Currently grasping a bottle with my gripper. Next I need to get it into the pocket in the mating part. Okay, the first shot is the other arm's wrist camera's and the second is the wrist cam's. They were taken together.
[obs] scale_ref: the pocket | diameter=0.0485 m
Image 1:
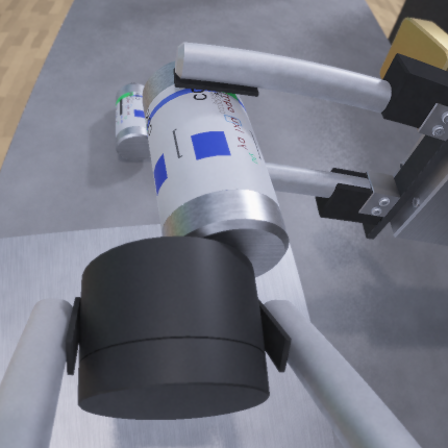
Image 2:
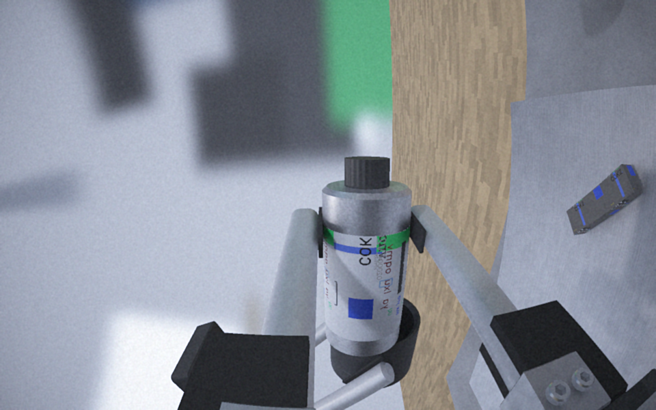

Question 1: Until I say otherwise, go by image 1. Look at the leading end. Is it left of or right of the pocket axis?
right
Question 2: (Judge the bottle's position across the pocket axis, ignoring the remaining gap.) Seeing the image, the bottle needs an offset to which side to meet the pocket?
The left
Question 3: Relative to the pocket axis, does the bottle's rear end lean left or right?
left
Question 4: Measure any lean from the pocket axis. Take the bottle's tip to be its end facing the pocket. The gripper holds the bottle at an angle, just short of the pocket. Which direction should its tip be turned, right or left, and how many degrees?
Left, 3.4 degrees
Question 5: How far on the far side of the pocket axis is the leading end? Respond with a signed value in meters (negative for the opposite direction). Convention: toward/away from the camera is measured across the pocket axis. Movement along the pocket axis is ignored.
-0.0061
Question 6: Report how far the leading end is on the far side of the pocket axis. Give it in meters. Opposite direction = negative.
-0.0061
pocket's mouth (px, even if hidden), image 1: [168, 283]
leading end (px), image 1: [229, 260]
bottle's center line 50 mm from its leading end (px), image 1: [202, 145]
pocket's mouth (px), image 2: [375, 316]
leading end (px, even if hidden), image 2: [362, 334]
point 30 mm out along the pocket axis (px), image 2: [378, 275]
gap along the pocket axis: 0.0028 m
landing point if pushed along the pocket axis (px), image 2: [361, 337]
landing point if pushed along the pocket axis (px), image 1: [230, 268]
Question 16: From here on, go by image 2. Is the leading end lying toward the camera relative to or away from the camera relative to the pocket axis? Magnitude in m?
toward, 0.0199 m
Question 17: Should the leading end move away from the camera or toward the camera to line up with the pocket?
away
